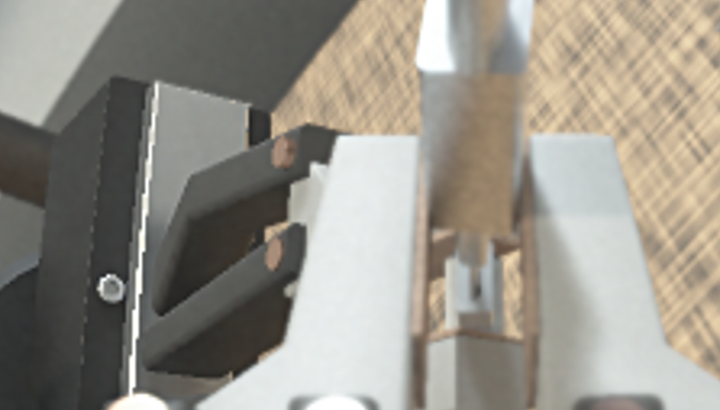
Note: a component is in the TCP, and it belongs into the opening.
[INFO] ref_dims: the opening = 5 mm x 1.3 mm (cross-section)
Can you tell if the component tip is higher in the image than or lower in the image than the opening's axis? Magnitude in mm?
Lower, 1.1 mm
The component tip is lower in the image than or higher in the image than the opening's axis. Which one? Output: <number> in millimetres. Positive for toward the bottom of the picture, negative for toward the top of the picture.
1.1
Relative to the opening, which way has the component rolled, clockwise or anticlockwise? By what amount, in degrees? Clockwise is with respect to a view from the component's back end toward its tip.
Clockwise, 6 deg
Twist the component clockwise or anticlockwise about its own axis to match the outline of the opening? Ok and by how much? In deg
Anticlockwise, 6 deg
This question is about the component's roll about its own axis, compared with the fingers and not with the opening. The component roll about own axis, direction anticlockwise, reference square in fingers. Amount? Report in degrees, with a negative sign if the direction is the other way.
-6
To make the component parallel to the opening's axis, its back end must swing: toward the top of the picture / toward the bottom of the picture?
Down
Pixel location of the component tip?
(474,285)
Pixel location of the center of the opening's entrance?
(474,276)
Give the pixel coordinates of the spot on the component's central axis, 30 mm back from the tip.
(476,97)
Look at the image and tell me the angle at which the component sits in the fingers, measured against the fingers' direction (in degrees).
77 deg
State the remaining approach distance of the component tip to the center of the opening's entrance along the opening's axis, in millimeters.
Unclear when looking along the axis: about 0 to 11 mm. A look from the side would settle it.
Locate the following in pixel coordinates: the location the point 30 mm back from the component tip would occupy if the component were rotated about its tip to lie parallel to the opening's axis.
(474,195)
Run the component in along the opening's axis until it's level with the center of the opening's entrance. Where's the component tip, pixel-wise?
(474,286)
